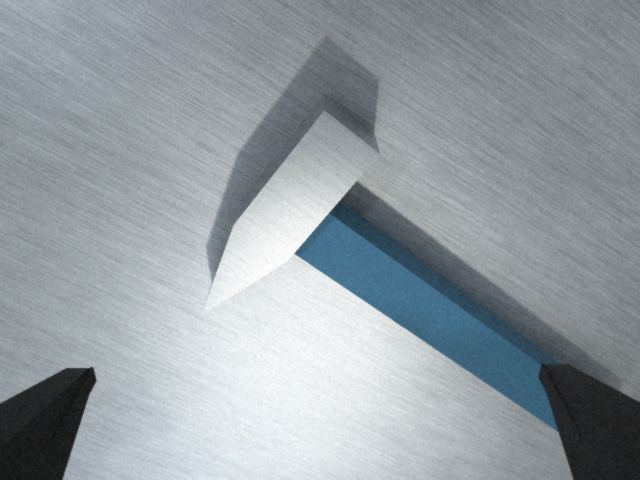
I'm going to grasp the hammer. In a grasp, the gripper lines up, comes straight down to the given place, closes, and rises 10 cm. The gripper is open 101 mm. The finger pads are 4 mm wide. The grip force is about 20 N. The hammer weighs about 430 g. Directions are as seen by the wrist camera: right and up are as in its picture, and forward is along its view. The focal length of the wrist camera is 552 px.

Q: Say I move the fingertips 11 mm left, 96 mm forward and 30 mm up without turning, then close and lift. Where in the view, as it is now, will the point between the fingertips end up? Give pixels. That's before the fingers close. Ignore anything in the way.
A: (291, 239)

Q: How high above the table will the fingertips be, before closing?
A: 16 mm

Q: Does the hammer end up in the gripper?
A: No
